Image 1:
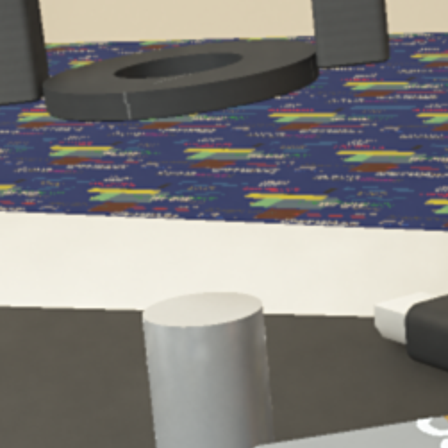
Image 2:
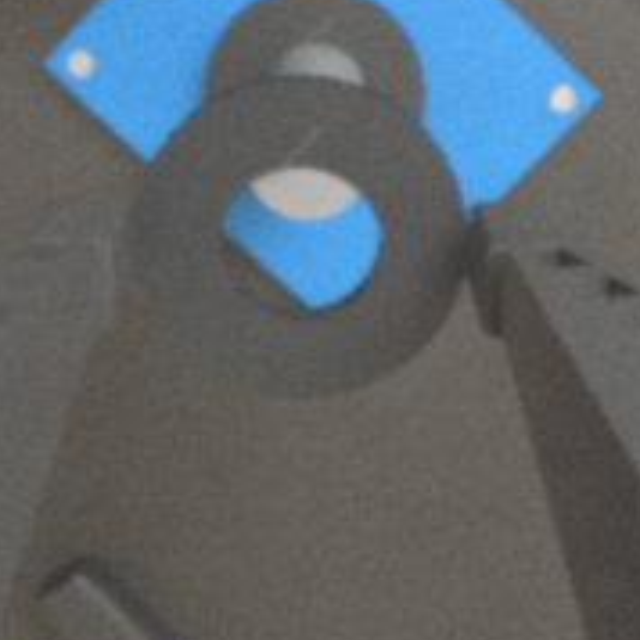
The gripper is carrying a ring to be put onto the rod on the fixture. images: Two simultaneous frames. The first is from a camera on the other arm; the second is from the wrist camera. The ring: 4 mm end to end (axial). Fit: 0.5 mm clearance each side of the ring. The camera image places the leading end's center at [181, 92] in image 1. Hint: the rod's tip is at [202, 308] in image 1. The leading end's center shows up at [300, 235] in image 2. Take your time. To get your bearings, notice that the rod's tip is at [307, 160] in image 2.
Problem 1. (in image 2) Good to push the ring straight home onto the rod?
Yes. It's lined up and straight, so slide it straight on.
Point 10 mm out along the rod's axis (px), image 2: [305, 178]
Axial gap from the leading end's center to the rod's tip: 35 mm
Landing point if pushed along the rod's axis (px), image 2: [307, 162]
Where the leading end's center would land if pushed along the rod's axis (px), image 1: [202, 308]
